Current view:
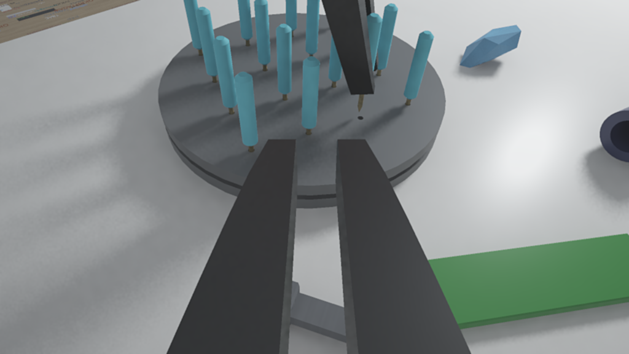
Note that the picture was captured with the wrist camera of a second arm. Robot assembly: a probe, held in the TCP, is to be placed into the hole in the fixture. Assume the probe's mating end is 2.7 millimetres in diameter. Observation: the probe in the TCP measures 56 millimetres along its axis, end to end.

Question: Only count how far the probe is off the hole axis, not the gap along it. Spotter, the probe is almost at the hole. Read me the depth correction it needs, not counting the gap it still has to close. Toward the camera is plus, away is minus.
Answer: +1 mm
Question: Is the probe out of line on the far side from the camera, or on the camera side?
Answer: On the far side from the camera, 1 mm.
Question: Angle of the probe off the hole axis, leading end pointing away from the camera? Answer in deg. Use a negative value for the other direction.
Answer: 0
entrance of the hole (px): [360, 117]
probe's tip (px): [359, 111]
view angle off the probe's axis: 52 degrees
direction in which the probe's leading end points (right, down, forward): [-0.04, 0.66, 0.75]
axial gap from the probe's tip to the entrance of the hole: 3 mm
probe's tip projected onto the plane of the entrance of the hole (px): [358, 115]
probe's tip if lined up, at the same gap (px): [361, 113]
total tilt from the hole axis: 0 degrees
